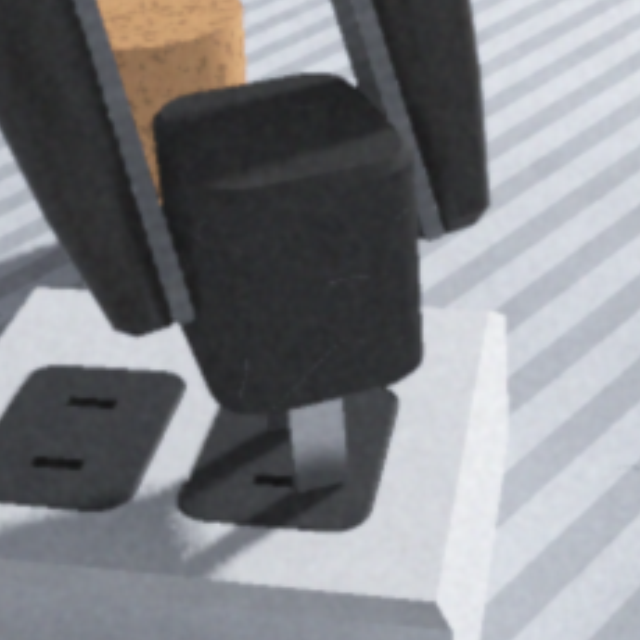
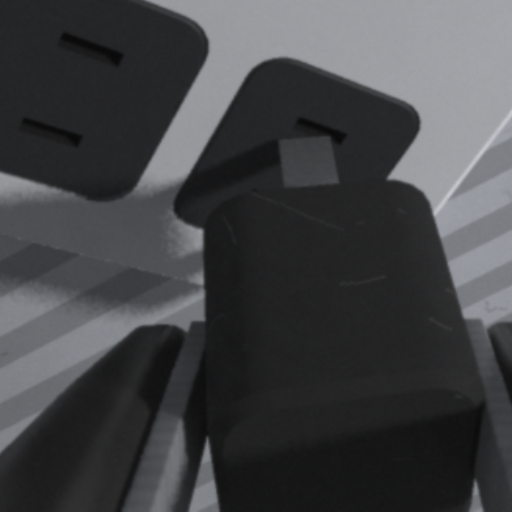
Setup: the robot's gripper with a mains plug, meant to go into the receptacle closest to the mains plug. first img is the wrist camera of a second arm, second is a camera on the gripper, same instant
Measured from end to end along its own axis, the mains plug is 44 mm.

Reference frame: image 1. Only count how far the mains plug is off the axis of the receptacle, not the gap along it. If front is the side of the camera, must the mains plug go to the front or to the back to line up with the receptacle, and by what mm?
To the back, 2 mm.
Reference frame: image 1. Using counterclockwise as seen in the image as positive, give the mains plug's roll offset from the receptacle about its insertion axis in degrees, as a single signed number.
29
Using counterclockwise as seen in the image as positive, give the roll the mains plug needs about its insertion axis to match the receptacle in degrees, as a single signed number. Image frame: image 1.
-29
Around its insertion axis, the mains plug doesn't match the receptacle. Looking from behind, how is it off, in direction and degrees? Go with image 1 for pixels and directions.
Counter-clockwise by 29°
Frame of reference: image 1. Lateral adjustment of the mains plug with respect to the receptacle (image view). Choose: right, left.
Left
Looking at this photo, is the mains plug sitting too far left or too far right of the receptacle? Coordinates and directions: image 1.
It's sitting too far right.
